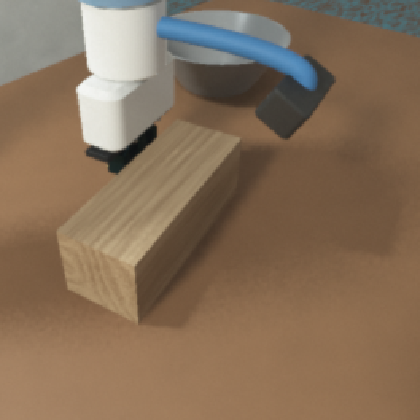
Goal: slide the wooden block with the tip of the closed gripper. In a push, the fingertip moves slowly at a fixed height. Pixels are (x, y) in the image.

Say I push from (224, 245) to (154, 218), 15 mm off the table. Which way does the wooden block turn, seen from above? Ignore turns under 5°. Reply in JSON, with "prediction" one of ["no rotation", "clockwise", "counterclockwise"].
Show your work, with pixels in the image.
In the image, it goes mostly left.
The center of mass is at (160, 208). Projected to the push's height, it's at (160, 220).
The push's line passes through the center of mass.
Pushing left, through the center of mass, slides it with almost no turn.
Answer: {"prediction": "no rotation"}
